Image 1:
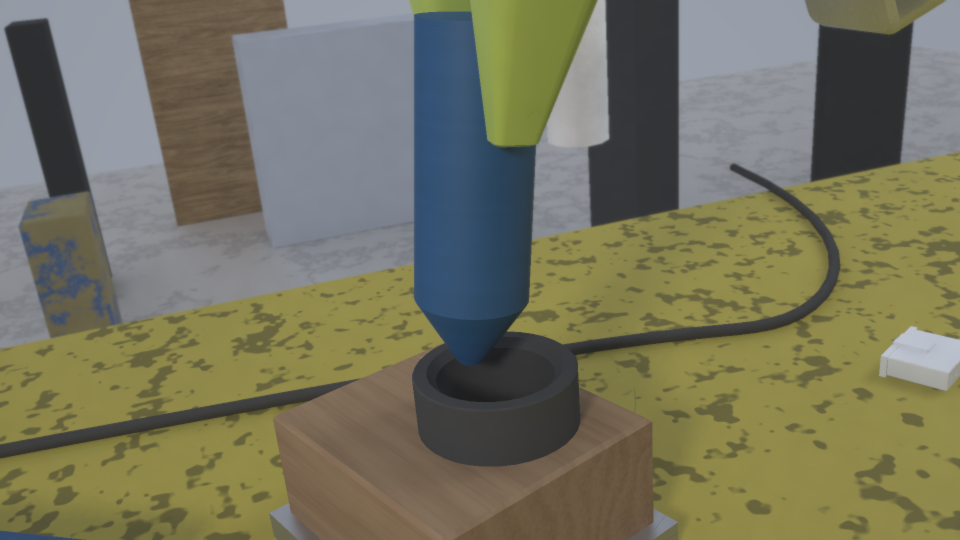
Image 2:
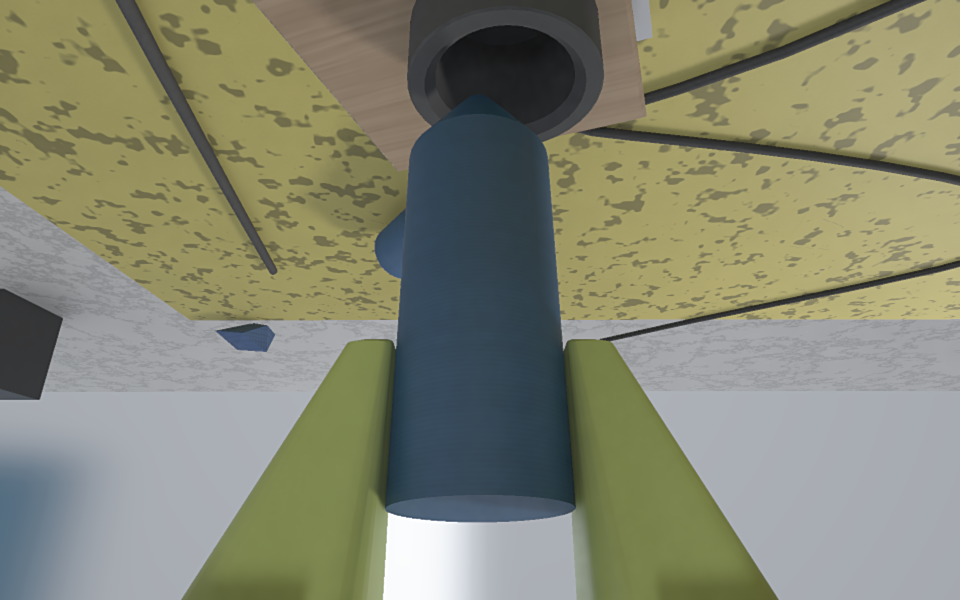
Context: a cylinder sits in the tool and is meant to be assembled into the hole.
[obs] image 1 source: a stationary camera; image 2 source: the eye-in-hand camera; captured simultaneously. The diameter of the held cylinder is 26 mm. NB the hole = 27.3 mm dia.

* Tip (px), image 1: (470, 359)
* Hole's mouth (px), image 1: (494, 367)
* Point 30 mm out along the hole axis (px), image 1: (484, 244)
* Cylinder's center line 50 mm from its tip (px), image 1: (475, 147)
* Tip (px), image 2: (478, 106)
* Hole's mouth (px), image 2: (505, 89)
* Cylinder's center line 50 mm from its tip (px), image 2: (479, 332)
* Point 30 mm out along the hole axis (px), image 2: (507, 225)
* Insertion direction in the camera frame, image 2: [0.00, -0.93, 0.37]
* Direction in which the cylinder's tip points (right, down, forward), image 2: [0.00, -0.88, 0.47]
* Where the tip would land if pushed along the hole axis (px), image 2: (478, 104)
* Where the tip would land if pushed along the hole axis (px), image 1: (470, 361)

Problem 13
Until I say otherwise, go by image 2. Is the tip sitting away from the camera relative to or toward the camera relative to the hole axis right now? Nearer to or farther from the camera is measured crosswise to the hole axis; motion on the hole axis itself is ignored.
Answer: Away

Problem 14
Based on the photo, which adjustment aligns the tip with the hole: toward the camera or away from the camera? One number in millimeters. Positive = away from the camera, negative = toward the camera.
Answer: -3.9

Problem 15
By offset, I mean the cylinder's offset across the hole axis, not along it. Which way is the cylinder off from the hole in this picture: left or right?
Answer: left

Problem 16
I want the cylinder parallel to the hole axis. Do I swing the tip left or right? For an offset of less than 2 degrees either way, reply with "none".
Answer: none

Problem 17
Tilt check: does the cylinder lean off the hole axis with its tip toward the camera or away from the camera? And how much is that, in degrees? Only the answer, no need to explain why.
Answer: Away, 6 degrees

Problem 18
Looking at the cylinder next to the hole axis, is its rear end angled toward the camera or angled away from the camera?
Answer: Toward

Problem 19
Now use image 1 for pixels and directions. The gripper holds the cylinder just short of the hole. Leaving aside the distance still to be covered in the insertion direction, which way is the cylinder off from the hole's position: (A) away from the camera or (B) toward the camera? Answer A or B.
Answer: A

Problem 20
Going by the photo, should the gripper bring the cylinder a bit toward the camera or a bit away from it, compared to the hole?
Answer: A bit toward the camera, 3.7 mm.
